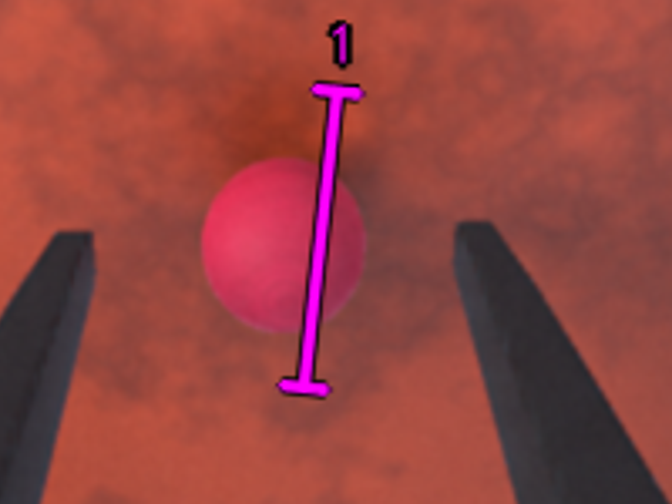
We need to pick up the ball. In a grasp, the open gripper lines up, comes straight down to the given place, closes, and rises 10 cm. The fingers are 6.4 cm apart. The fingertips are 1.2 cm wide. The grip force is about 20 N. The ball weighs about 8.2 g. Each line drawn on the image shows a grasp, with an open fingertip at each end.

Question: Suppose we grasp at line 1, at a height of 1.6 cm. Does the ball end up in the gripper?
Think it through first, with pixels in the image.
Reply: Open fingertips: (304, 387) and (337, 91)
Way in: clear.
The fingers overlap it by 1.4 cm from their tips.
Width at the pads: 2.8 cm
Once gripped, the pads press on it about 15° from head-on.
Weight: about 8.2 g
Center of mass: (284, 242), 0.6 cm horizontally from the middle of where it's gripped
The pads can hold that.
Answer: Yes
